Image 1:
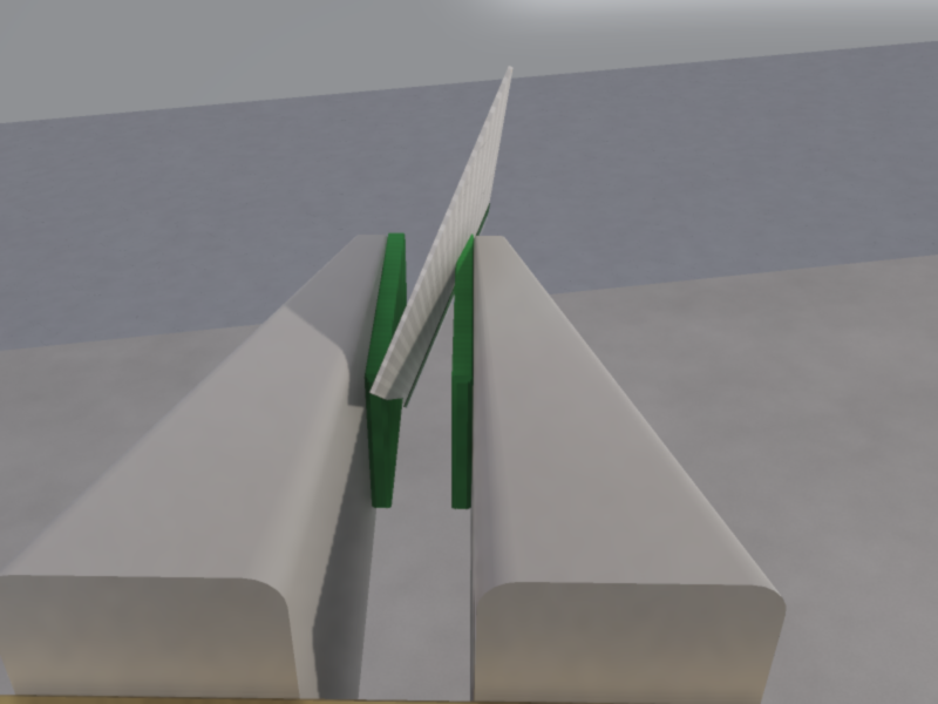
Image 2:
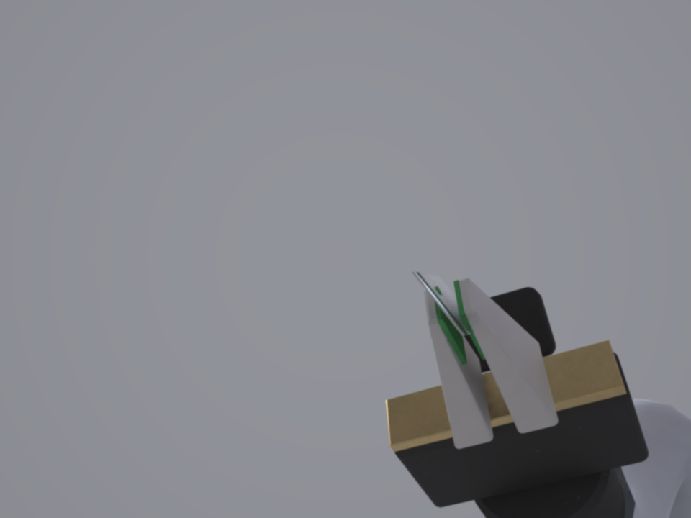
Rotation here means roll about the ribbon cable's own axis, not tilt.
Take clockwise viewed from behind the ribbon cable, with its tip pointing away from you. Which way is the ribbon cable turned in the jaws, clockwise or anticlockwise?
Clockwise

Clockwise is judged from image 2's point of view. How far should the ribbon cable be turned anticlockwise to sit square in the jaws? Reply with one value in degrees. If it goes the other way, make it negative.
-22

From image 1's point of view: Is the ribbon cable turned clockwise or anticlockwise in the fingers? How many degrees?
22 degrees clockwise
